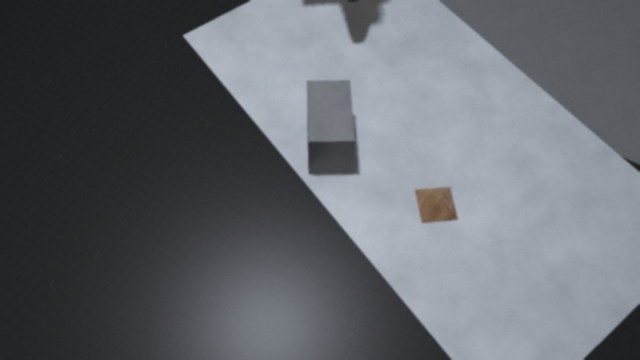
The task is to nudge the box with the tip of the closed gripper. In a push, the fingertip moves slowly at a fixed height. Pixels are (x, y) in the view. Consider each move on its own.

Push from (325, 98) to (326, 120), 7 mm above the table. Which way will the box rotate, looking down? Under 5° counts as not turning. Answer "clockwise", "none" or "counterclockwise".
none

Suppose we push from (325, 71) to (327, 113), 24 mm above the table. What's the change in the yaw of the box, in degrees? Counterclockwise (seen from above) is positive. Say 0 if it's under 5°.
0

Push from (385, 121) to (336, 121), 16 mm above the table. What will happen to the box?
It slides, and turns counterclockwise by about 25° (seen from above).

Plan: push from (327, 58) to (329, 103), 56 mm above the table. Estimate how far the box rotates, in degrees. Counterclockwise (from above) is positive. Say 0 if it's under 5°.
0

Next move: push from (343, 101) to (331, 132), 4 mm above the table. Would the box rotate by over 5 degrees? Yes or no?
No
